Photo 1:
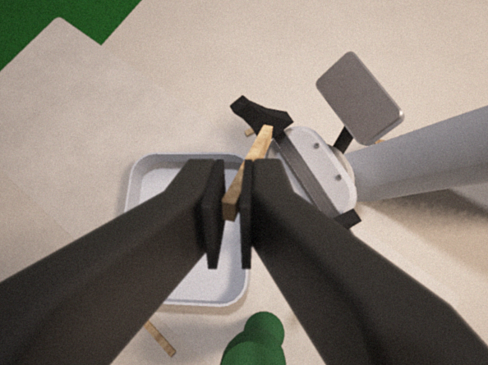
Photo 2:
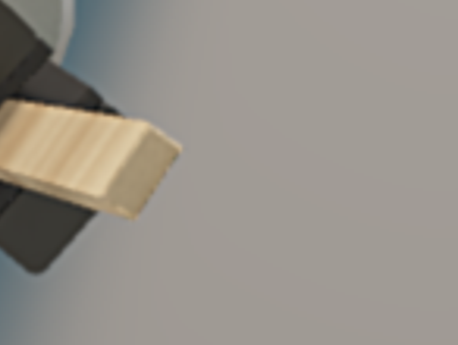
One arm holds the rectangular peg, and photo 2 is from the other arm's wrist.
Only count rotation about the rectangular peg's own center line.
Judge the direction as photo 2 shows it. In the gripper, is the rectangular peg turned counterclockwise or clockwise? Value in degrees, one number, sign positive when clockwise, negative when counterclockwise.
-5
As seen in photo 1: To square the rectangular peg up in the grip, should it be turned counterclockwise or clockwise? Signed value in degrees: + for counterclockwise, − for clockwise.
5
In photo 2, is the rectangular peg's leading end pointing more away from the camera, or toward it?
Toward
